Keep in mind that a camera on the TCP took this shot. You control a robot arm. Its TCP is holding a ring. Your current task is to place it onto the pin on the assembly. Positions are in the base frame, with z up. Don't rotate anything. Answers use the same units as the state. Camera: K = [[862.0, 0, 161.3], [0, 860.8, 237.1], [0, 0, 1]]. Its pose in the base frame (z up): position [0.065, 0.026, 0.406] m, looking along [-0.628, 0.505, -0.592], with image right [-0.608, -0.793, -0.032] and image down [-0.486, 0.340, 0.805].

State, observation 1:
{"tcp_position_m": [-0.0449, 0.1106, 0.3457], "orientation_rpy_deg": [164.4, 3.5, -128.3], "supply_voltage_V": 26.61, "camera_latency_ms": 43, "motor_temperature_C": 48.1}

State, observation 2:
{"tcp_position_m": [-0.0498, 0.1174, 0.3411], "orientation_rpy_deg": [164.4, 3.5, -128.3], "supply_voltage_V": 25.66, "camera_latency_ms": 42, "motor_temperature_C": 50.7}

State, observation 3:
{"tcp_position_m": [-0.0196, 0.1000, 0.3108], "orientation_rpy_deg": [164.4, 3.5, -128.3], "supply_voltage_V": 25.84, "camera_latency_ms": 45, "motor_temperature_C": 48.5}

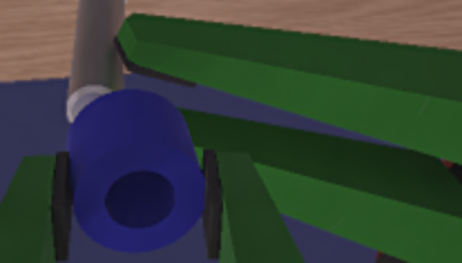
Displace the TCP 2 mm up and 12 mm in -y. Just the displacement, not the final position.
[0.0000, -0.0120, 0.0020]
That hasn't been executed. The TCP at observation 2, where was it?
[-0.0498, 0.1174, 0.3411]
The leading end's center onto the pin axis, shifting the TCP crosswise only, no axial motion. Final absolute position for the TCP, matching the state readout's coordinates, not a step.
[-0.0160, 0.1049, 0.3112]
